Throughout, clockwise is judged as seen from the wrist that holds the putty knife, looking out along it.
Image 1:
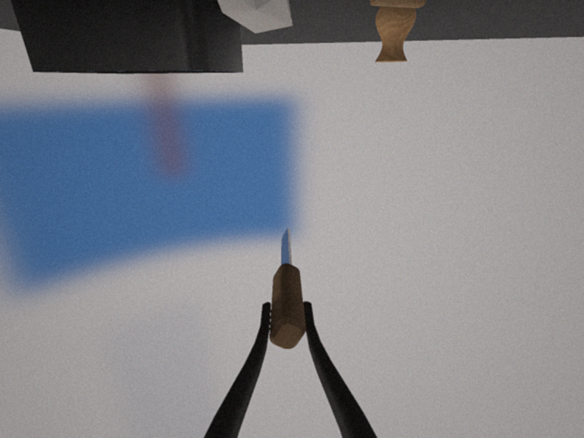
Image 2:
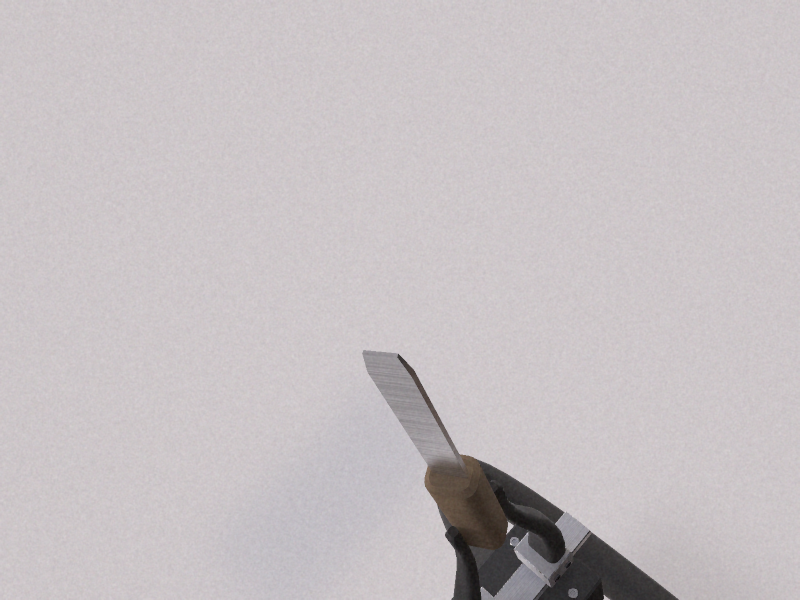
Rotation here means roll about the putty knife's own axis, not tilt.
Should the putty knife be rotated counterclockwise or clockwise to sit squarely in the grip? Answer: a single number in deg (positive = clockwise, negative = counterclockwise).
-30.0
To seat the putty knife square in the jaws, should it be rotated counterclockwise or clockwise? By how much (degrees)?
30.0° counterclockwise
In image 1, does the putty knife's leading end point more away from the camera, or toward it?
away
